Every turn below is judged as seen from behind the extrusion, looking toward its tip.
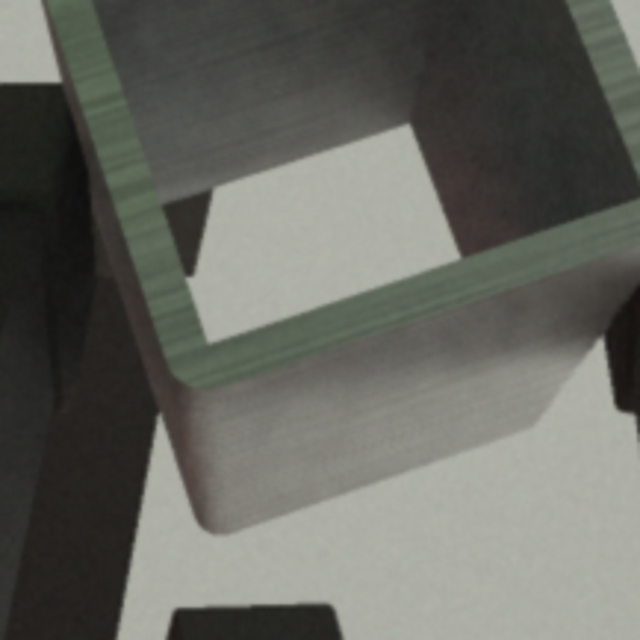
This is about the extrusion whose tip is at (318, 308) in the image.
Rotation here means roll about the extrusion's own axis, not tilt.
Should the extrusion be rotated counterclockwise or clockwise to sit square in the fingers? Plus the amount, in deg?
clockwise, 19.7 deg
